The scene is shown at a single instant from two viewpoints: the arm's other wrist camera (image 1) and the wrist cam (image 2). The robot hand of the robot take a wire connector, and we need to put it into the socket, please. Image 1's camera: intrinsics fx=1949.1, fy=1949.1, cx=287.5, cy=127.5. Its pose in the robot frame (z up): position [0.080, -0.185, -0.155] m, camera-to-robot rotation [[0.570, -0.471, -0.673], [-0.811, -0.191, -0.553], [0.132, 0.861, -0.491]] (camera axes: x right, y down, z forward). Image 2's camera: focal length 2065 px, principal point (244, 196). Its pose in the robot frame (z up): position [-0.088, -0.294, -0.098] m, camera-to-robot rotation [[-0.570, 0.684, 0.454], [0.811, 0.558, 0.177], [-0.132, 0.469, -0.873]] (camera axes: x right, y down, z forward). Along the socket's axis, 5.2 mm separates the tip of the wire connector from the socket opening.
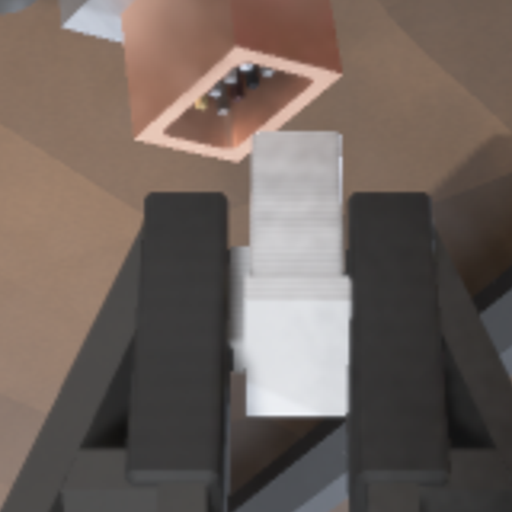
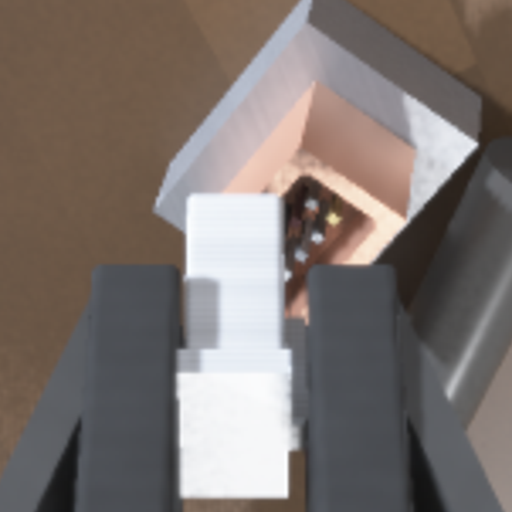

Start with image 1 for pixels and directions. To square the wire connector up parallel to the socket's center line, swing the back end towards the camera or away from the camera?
away
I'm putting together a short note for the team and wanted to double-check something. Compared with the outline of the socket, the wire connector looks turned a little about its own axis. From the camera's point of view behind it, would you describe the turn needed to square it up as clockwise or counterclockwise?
Clockwise
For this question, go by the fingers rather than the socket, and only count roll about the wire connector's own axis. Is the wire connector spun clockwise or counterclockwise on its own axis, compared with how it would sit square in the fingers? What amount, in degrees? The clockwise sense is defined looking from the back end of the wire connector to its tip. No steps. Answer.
0°
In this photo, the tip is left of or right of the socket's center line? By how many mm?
right, 4 mm
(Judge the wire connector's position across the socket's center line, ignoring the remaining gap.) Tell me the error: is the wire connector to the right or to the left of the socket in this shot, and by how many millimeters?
To the right, 4 millimeters
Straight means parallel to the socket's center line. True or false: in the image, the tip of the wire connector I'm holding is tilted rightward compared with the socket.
True
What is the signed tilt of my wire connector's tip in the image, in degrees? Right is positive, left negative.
6°
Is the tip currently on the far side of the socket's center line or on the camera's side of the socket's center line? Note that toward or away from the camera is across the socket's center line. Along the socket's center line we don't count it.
far side
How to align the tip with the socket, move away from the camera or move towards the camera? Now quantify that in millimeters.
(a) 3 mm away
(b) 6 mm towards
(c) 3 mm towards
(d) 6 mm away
c
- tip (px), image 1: (296, 181)
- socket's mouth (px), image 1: (237, 107)
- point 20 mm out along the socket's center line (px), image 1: (271, 354)
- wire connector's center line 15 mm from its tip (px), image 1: (296, 337)
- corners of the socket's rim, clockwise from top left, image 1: (158, 134), (241, 60), (317, 79), (232, 151)
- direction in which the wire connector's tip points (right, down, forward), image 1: [0.00, -0.70, 0.72]
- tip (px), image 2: (235, 247)
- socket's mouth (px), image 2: (296, 249)
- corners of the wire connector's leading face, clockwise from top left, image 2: (187, 191), (283, 191), (281, 301), (190, 301)
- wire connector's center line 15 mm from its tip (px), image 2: (234, 413)
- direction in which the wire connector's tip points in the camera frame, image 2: [0.00, -0.70, 0.72]
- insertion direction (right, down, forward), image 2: [0.13, -0.47, 0.87]
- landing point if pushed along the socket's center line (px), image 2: (245, 212)
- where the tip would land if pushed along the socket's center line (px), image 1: (286, 120)
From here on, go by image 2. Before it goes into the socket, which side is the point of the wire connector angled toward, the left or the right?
It's angled toward the left.
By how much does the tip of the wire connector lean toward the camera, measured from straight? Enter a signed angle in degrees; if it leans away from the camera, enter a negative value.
14°
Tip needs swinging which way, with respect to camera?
Away from the camera.
